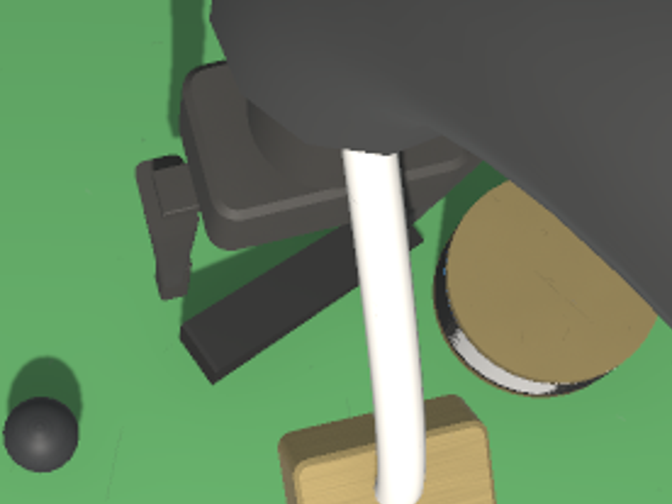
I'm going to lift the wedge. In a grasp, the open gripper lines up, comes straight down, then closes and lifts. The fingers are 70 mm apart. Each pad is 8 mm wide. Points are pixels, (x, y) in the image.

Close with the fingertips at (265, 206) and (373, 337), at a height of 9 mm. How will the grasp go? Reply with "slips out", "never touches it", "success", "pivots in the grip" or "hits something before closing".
success
